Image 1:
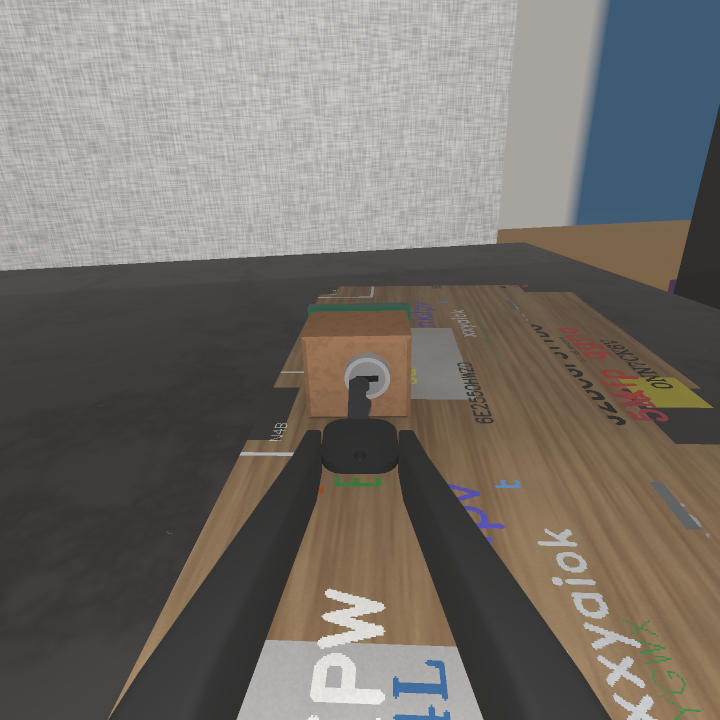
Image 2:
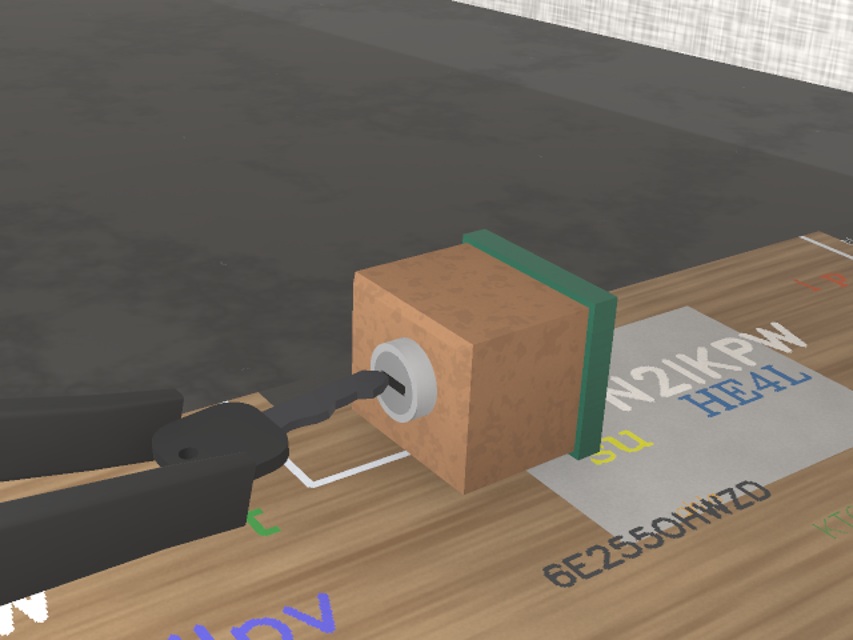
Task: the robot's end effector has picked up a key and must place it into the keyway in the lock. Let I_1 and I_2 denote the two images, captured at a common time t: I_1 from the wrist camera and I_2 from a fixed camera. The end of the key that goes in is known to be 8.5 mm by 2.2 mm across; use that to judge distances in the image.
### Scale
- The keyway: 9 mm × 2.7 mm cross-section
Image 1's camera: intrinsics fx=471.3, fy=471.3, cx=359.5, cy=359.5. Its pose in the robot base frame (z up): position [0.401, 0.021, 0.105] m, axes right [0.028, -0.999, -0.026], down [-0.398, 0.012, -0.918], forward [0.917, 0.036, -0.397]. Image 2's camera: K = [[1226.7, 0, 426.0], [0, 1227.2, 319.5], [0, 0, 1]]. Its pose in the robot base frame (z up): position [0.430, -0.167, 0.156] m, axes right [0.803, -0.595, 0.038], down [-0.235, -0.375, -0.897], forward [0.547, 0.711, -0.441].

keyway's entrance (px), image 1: (367, 378)
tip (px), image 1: (359, 378)
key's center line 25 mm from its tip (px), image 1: (359, 414)
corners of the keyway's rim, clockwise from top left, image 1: (355, 375), (378, 375), (378, 381), (356, 381)
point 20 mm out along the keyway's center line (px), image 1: (366, 403)
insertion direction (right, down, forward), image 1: [0.03, -0.40, 0.92]
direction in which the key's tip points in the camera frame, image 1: [0.00, -0.47, 0.88]
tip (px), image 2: (384, 377)
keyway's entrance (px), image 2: (393, 383)
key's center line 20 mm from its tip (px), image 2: (309, 409)
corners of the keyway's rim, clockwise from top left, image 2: (381, 369), (405, 386), (404, 396), (381, 380)
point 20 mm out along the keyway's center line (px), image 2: (316, 408)
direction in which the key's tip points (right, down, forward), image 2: [0.79, -0.31, 0.53]
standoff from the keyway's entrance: 0.000 m
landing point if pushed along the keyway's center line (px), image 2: (385, 377)
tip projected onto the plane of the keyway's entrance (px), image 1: (360, 378)
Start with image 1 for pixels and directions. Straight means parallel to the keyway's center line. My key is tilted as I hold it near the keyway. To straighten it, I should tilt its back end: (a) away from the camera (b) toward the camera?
b
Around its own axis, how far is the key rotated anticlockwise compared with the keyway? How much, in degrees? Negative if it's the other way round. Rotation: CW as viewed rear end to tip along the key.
-2
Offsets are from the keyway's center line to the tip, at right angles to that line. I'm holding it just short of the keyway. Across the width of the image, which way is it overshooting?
To the left.
